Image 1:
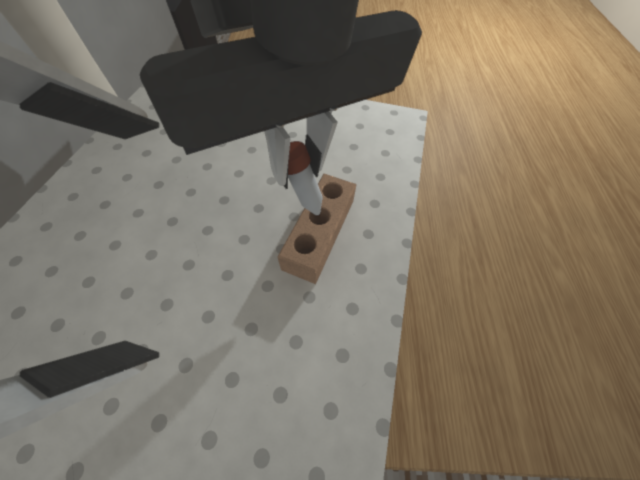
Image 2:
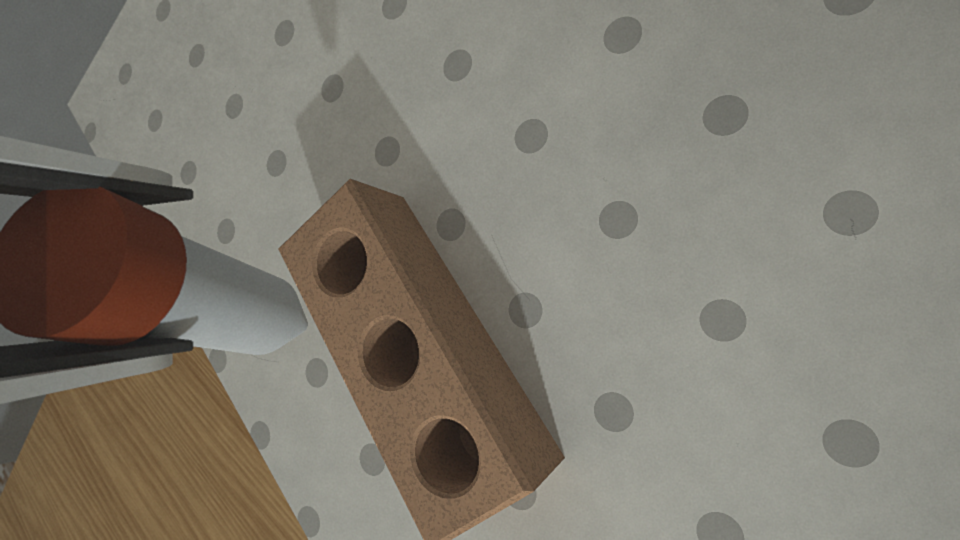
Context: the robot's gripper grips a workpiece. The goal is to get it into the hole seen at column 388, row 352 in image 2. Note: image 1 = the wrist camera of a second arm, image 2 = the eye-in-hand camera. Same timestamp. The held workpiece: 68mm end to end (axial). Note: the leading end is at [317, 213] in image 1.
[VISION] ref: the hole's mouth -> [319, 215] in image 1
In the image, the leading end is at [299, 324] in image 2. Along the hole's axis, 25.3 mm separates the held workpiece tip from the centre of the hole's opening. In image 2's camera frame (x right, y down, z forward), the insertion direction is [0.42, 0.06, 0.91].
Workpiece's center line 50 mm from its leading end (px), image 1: [298, 170]
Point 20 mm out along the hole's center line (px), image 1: [319, 203]
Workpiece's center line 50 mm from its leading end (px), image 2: [154, 284]
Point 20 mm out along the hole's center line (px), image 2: [344, 359]
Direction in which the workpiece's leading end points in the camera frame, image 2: [0.16, 0.25, 0.95]
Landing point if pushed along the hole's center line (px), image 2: [359, 321]
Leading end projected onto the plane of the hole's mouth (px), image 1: [317, 227]

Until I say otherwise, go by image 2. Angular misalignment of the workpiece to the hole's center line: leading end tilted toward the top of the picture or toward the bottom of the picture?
Down

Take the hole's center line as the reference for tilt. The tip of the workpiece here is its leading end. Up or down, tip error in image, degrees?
Down 9°

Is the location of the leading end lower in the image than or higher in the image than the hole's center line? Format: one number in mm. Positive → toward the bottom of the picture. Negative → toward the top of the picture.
-10.5

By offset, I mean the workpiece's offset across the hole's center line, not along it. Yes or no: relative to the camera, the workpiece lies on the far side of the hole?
Yes

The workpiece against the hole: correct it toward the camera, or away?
toward the camera

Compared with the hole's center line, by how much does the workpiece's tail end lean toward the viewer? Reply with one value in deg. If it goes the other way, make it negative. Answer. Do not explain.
16

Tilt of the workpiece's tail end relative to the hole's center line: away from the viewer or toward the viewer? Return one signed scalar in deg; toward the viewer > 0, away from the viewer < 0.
16

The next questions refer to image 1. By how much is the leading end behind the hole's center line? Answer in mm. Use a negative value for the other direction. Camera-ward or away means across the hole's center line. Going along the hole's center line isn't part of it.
-14.6
